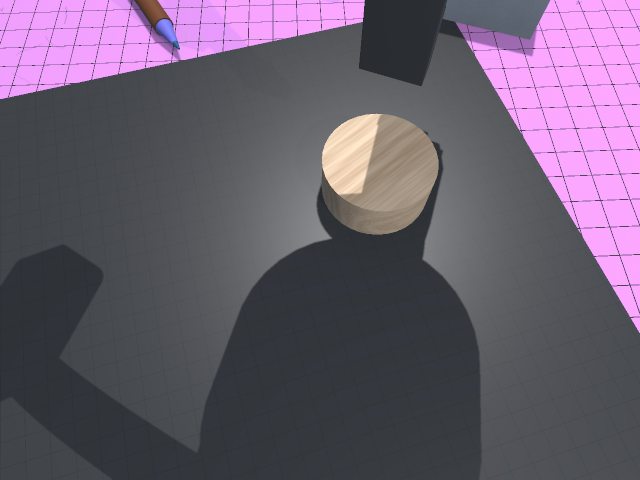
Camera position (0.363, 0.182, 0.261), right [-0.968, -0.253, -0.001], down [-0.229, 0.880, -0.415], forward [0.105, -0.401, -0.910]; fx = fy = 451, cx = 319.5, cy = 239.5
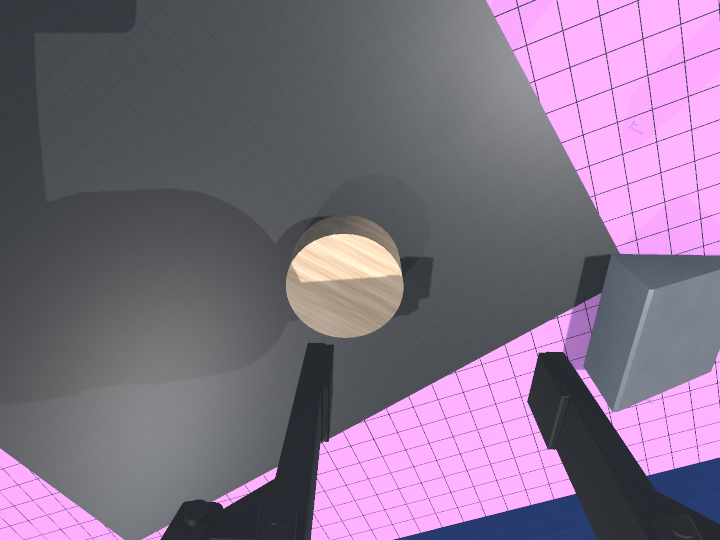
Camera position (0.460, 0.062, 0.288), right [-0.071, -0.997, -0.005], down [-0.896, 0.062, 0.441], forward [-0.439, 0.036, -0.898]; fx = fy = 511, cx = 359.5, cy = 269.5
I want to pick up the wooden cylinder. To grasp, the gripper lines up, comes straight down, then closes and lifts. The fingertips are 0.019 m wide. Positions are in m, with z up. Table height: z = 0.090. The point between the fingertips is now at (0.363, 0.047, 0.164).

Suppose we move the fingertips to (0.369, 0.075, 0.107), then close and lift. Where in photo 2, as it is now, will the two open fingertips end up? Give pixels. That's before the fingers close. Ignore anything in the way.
(269, 273) and (420, 279)

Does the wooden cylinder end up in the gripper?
Yes.
